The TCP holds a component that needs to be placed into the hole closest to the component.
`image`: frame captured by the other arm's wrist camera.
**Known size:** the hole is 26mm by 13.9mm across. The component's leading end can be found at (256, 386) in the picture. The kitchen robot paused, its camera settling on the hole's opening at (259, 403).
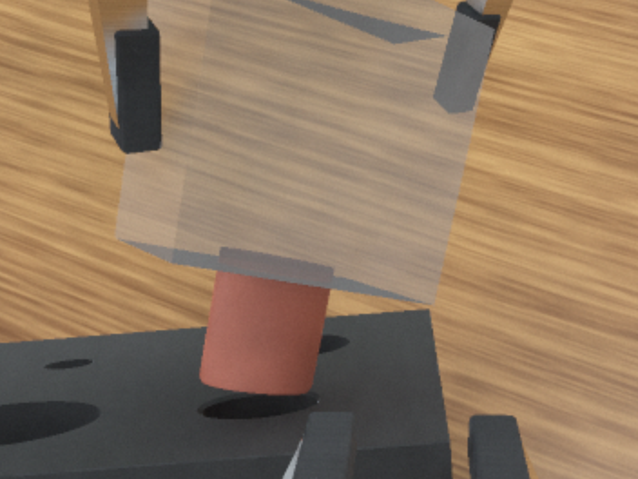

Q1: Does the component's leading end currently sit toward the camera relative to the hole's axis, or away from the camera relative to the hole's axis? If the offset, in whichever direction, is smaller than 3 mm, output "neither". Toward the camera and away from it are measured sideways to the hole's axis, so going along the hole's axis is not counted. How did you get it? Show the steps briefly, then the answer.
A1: Tip at (256, 386), hole at (259, 403)
Gap along the axis ≈ 7.6 mm
Pushed straight in, it lands at (262, 419)
Its miss has a component of 15.8 px toward the camera
Scale that way ≈ 1.81 px/mm
Offset = 15.8 / 1.81 = 8.7 mm
Final answer: Toward
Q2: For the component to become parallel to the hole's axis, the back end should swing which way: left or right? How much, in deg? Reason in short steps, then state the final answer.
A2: Tip at (256, 386)
50 mm back along its center line: (300, 140)
If it were straight, that would be at (214, 134)
The difference has a component of 86.3 px right
At about 5.33 px/mm, that's 86.3 / 5.33 = 16.2 mm
Its back end leans asin(16.2 / 50) = 19° that way, so its tip points left
Final answer: 19° left
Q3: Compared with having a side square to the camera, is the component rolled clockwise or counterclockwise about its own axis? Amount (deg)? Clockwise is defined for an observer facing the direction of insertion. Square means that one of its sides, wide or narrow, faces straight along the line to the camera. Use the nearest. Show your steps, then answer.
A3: Across its tip, its midline runs from (203, 382) to (305, 389)
Square to the camera, that would run from (200, 376) to (311, 395)
So it's rolled about 26° counterclockwise
Final answer: 26° counterclockwise
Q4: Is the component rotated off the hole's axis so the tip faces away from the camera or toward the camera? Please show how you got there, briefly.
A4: If it were straight, the component would be seen about 69° from end-on
It's seen about 77° from end-on
Its back end leans 77 - 69 = 8° away from the camera, so its tip points toward the camera
Final answer: Toward
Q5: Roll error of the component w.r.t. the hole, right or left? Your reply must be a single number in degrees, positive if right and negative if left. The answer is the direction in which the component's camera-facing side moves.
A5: 34
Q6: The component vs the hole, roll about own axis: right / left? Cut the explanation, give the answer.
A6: Right
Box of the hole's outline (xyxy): [200, 390, 316, 417]
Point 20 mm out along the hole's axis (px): (244, 317)
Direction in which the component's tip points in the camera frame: [-0.21, 0.96, 0.19]
